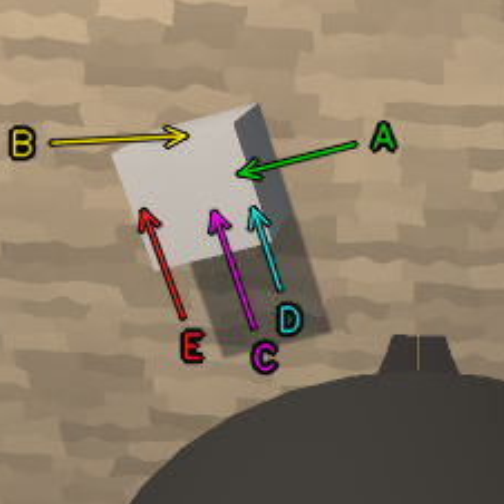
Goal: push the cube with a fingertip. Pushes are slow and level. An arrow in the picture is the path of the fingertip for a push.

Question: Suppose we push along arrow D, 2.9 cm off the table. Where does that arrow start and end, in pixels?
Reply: From [280, 289] to [253, 209]

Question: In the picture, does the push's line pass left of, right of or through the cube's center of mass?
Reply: Right of it

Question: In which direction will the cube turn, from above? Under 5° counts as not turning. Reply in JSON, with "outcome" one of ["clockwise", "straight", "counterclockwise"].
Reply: {"outcome": "counterclockwise"}
